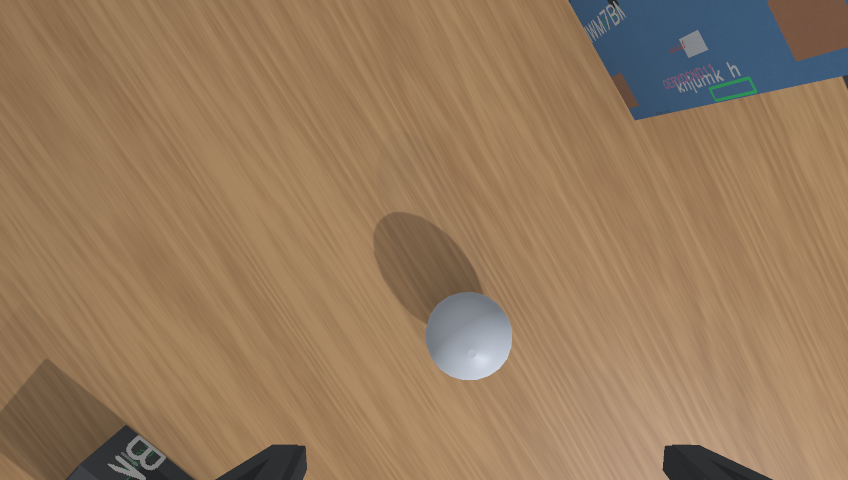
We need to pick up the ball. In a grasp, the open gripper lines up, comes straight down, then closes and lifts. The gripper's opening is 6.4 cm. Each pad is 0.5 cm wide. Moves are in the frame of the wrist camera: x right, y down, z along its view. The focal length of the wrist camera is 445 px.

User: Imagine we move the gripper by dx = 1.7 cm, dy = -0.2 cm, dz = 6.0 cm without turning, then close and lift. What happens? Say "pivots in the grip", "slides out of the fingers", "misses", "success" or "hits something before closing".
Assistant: misses

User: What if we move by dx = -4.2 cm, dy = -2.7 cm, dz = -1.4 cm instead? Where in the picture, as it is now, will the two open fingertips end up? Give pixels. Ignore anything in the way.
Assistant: [5, 324] and [429, 321]

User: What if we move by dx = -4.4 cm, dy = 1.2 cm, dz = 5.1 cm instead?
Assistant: [204, 414] and [419, 414]
